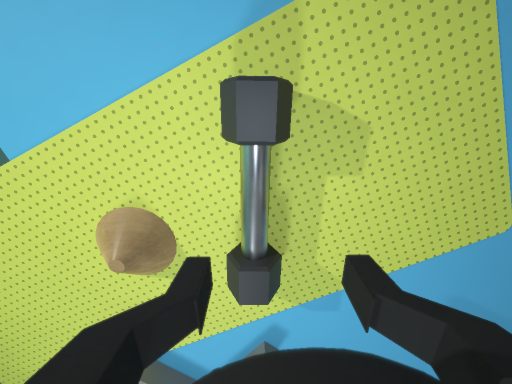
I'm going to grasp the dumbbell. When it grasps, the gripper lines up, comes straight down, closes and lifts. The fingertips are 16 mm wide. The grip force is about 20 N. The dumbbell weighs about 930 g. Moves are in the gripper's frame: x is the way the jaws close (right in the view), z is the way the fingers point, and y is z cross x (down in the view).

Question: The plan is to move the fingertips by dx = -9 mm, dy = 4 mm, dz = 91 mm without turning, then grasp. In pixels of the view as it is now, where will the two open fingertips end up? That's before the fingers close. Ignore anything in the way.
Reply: (219, 201) and (291, 200)

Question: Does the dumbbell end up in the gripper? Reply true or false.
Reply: true

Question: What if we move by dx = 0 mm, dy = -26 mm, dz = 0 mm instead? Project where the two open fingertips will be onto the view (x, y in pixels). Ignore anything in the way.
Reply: (207, 221) and (350, 219)

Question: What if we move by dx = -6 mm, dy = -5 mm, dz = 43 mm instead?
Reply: (213, 217) and (309, 216)

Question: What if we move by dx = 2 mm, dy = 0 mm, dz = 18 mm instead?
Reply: (221, 248) and (335, 247)

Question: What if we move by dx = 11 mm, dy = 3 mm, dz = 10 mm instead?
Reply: (236, 261) and (355, 260)
